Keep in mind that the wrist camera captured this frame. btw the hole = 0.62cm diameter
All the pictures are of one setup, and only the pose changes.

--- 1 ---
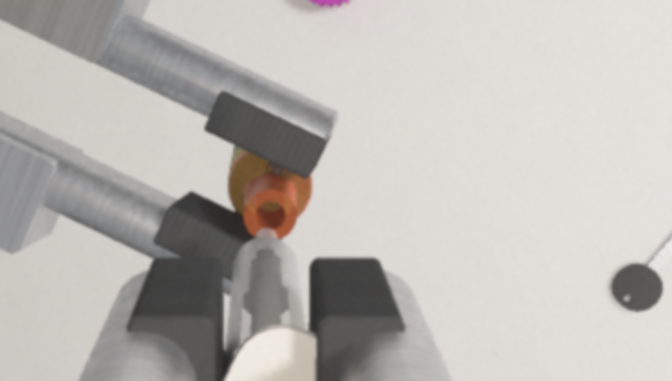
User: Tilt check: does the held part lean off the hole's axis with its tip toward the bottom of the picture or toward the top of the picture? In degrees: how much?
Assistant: 0°
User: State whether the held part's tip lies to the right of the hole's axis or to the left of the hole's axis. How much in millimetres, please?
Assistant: 1 mm left
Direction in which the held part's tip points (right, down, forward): [-0.01, -0.21, 0.98]
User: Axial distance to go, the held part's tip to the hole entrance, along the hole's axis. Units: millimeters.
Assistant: Unclear when looking along the axis: probably 7 to 29 mm. A side view would settle it.

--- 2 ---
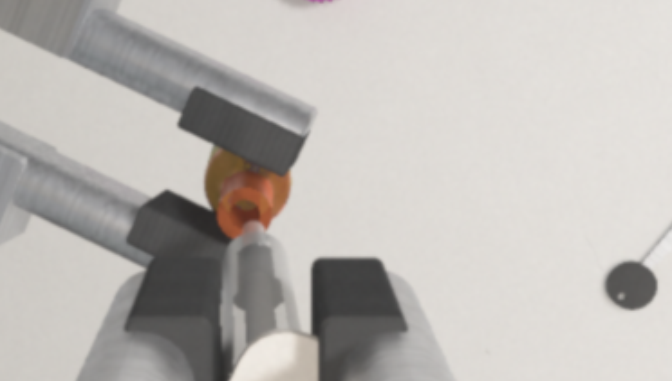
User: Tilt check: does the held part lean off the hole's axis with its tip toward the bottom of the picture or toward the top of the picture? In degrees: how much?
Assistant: 1° up
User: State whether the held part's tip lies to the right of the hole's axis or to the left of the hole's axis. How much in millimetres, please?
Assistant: 2 mm right
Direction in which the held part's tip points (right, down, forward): [-0.04, -0.24, 0.97]
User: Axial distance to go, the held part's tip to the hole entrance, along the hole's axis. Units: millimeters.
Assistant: Unclear when looking along the axis: probably 1 to 23 mm. A side view would settle it.
